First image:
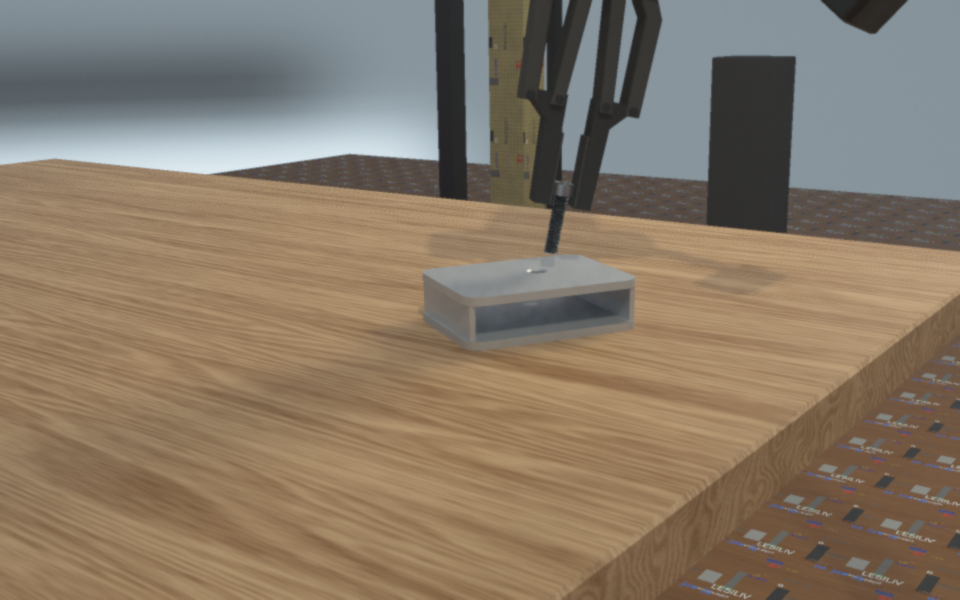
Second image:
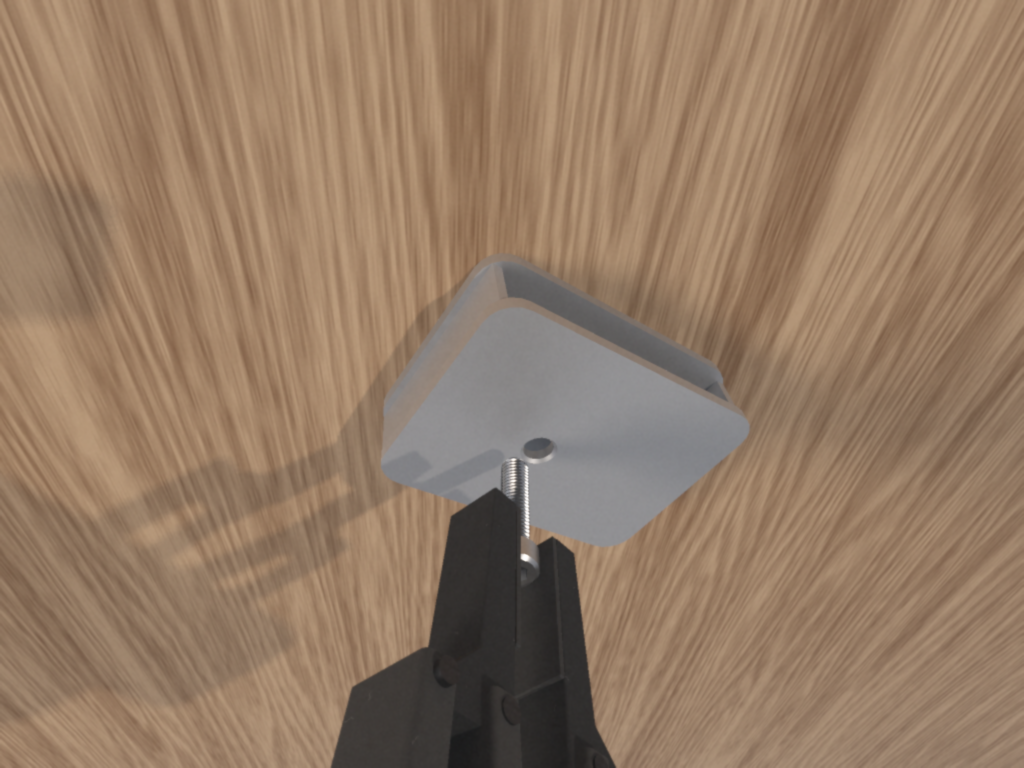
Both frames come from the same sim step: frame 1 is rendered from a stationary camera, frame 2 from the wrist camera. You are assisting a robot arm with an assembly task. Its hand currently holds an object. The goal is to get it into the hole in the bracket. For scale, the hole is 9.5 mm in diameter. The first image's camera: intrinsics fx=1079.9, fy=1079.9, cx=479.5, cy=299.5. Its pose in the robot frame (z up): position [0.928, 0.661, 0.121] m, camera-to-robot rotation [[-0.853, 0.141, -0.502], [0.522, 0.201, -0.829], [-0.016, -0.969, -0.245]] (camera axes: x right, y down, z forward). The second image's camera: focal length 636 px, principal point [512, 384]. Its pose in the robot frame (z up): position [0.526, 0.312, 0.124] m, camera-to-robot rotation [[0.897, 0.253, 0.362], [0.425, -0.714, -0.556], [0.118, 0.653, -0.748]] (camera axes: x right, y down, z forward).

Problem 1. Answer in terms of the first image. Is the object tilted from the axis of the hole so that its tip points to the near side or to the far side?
near side
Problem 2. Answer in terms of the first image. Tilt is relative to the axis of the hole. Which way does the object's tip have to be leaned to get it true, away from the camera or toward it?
Away
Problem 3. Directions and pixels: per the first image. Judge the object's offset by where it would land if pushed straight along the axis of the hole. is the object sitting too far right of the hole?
yes
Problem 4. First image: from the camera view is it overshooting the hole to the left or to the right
to the right
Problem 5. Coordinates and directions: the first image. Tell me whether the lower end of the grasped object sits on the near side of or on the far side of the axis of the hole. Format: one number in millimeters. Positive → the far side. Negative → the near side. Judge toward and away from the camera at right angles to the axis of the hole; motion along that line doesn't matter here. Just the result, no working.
+5.6
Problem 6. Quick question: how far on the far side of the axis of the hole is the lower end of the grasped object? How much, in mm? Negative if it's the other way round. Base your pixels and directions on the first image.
+5.6
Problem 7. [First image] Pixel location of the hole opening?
[537, 270]
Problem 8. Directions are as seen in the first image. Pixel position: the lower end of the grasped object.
[550, 253]
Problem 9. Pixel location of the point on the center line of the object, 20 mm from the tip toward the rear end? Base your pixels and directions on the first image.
[557, 216]
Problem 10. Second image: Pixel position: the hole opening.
[538, 450]
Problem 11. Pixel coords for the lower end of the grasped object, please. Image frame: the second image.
[514, 467]
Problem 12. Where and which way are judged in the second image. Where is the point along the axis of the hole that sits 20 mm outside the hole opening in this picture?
[549, 503]
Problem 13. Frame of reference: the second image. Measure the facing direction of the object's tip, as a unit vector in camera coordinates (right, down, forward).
[0.01, -0.55, 0.84]
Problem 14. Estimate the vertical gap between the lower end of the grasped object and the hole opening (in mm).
8.6 mm
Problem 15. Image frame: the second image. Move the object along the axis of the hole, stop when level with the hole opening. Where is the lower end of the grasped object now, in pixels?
[511, 445]
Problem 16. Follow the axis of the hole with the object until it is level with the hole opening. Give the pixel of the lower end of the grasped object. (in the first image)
[550, 268]
